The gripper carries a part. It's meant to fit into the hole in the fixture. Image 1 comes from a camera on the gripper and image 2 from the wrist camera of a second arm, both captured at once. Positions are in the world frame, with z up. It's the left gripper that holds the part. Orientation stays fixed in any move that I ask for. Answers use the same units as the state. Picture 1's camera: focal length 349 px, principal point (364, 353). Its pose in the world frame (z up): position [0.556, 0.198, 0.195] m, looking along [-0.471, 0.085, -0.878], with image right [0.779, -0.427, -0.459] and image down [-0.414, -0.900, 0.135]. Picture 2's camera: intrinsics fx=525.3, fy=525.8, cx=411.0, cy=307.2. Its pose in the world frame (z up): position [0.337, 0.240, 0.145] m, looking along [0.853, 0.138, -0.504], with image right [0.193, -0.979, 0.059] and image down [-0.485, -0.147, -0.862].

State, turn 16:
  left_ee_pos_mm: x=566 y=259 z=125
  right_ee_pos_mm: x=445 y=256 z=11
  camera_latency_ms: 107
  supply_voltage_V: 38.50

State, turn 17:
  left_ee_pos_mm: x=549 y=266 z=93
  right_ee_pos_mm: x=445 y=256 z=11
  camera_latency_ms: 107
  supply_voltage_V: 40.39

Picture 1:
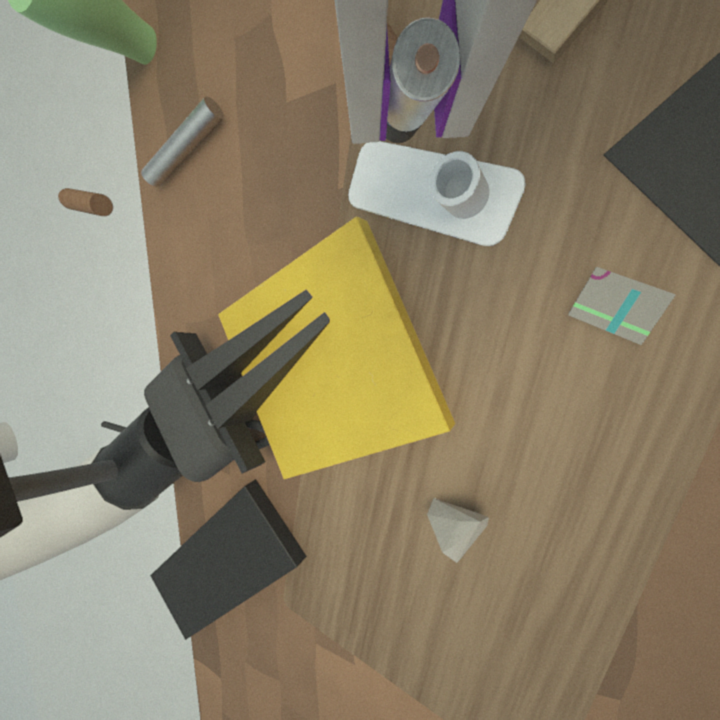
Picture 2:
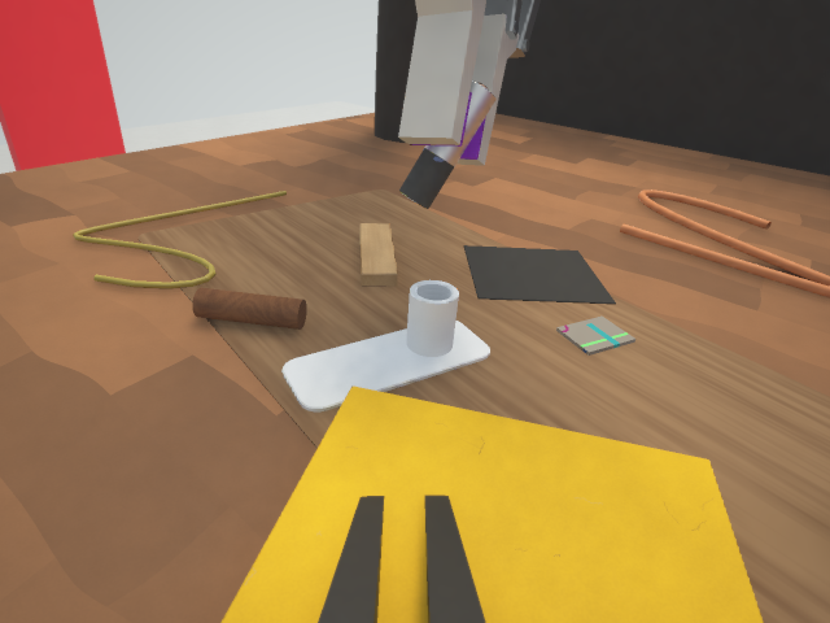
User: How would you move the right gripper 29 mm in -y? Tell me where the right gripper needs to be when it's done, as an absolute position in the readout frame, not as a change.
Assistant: x=445 y=227 z=11

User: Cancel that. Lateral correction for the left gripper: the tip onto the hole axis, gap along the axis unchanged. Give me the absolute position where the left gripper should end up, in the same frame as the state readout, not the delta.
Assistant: x=553 y=254 z=93
